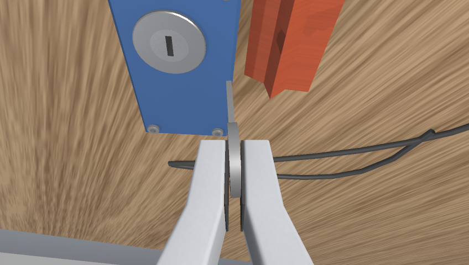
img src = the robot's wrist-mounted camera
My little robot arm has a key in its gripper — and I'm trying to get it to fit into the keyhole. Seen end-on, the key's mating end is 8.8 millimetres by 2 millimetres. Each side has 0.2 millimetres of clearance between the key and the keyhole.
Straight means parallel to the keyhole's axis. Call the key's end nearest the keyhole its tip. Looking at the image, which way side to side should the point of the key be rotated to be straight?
Right
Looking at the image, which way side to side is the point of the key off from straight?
Left
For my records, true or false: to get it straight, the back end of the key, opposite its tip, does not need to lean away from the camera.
False
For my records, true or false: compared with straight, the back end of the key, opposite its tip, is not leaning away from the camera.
True
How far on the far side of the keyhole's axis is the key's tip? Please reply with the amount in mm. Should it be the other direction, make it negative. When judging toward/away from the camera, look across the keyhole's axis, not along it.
3
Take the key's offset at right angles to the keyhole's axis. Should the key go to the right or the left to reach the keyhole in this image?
The left
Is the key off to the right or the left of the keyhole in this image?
The right
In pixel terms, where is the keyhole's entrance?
(169, 46)
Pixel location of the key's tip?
(228, 84)
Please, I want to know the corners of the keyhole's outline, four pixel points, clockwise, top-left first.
(165, 35), (171, 36), (173, 56), (167, 55)
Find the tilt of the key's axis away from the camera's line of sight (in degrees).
41°
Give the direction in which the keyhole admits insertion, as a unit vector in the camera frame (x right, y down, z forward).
[0.00, -0.80, 0.60]
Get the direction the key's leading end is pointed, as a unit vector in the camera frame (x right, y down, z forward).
[-0.06, -0.77, 0.63]
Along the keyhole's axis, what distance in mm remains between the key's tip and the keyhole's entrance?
13 mm
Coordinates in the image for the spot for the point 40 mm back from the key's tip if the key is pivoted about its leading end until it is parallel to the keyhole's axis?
(226, 177)
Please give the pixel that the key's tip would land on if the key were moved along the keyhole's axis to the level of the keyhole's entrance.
(229, 63)
